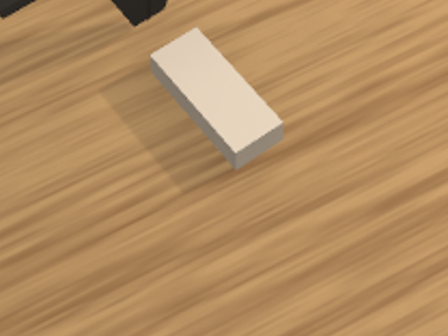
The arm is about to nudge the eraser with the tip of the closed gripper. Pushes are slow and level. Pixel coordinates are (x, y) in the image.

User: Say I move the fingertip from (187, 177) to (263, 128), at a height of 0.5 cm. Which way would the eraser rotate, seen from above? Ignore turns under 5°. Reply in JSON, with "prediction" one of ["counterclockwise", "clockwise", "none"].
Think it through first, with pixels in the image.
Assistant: In the image, it goes mostly right.
The center of mass is at (215, 96).
The push's line passes below the center of mass.
Pushing right, below the center of mass, turns it counterclockwise.
Answer: {"prediction": "counterclockwise"}
